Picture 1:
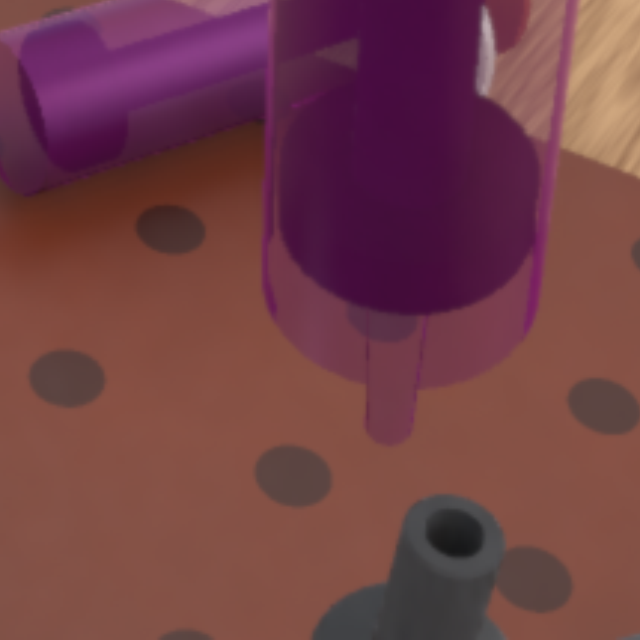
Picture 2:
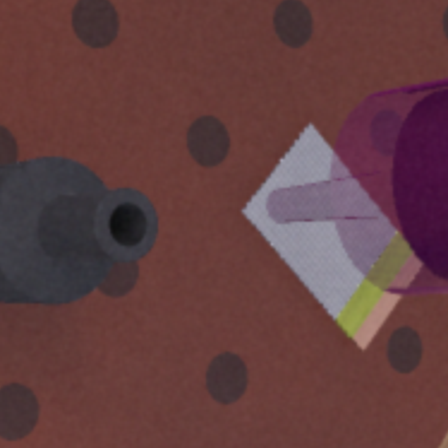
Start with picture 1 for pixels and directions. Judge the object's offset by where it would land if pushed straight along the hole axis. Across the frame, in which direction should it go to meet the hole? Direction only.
right
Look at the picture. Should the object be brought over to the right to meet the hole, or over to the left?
right
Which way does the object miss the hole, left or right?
left
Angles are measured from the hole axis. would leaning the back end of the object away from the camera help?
yes
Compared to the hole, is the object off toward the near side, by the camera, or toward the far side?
Toward the near side, 7.2 mm.
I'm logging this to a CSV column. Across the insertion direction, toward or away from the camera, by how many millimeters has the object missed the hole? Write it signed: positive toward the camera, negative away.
7.2
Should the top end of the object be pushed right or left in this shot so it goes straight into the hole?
Right.
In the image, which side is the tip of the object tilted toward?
Right
